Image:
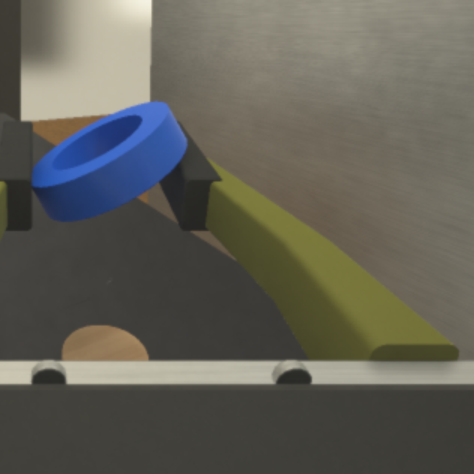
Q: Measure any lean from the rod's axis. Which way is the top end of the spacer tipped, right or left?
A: It's tipped left.
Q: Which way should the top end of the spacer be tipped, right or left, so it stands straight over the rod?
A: It should be tipped right.
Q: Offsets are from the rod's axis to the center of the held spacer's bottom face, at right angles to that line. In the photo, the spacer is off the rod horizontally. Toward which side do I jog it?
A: The left side
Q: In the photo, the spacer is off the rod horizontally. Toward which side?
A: The right side
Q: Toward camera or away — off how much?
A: 6 mm away from the camera.
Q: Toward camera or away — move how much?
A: 6 mm toward the camera.
